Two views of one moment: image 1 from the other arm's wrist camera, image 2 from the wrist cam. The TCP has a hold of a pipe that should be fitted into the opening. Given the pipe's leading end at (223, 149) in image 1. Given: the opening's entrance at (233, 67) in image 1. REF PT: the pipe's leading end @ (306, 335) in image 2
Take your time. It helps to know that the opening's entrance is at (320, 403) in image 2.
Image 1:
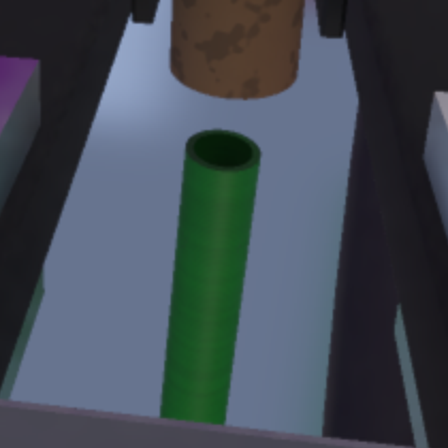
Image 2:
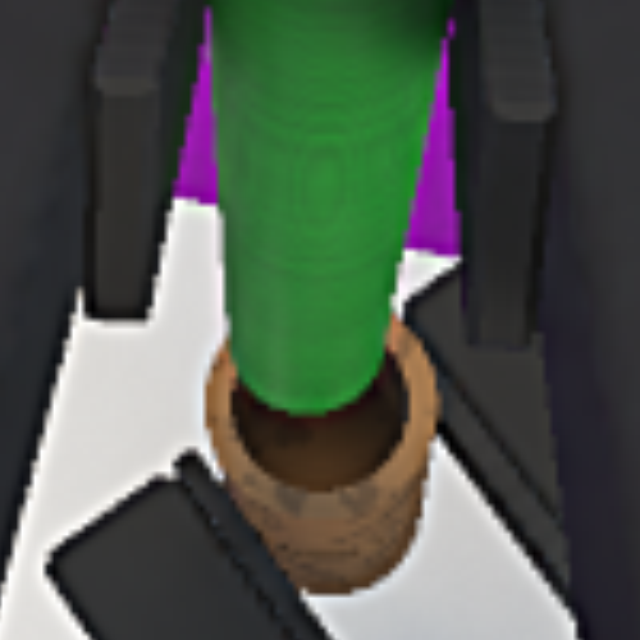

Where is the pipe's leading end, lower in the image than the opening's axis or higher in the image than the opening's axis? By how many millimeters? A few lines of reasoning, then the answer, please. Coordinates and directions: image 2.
Tip at (306, 335), opening at (320, 403)
Gap along the axis ≈ 14.8 mm
Pushed straight in, it lands at (310, 376)
Its miss has a component of 27.7 px up in the image
Scale that way ≈ 12.94 px/mm
Offset = 27.7 / 12.94 = 2.1 mm
Answer: Higher, 2.1 mm
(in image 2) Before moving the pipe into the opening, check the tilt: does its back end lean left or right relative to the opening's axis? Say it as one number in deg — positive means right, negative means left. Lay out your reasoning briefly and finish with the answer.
Tip at (306, 335)
50 mm back along its center line: (320, 120)
If it were straight, that would be at (287, 137)
The difference has a component of 33.4 px right
At about 19.12 px/mm, that's 33.4 / 19.12 = 1.7 mm
Its back end leans asin(1.7 / 50) = 2° that way, so its tip points left
Answer: 2
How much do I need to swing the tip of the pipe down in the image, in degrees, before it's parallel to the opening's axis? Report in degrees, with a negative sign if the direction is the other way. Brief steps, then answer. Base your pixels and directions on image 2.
Tip at (306, 335)
50 mm back along its center line: (320, 120)
If it were straight, that would be at (287, 137)
The difference has a component of 16.3 px up in the image
At about 18.28 px/mm, that's 16.3 / 18.28 = 0.9 mm
Its back end leans asin(0.9 / 50) = 1° that way, so its tip points down in the image
Answer: -1
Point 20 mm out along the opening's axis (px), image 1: (224, 188)
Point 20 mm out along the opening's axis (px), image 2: (315, 350)
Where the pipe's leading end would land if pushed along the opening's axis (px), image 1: (229, 60)
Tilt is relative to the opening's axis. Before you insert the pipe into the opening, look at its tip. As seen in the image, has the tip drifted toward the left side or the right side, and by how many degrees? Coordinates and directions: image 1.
The right side, 2 degrees
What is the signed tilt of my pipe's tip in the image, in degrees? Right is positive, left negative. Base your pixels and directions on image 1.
2°
